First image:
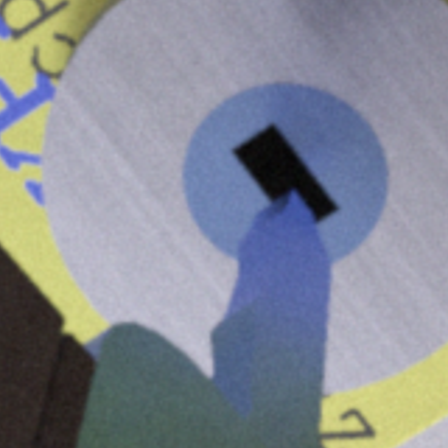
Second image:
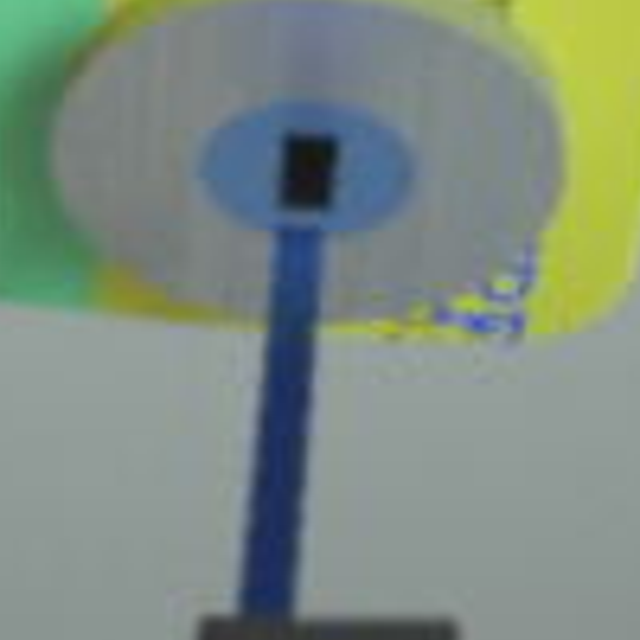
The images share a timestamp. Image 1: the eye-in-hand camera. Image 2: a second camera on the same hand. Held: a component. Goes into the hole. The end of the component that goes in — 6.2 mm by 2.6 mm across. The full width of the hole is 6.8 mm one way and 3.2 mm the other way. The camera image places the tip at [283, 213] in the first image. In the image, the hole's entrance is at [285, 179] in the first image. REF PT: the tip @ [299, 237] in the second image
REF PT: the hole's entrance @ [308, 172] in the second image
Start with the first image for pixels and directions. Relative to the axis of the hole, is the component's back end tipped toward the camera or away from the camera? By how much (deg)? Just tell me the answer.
0°
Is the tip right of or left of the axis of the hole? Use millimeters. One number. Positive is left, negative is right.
0
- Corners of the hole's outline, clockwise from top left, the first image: [229, 150], [273, 121], [340, 209], [297, 236]
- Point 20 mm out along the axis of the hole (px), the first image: [267, 329]
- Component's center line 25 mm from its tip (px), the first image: [258, 423]
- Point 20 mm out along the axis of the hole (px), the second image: [285, 435]
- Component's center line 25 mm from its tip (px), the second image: [266, 594]
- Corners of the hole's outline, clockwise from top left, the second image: [283, 131], [341, 135], [332, 212], [276, 208]
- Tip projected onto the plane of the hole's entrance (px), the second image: [304, 172]
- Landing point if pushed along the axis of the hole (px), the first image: [288, 178]
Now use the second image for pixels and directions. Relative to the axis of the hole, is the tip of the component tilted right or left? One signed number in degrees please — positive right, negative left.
0
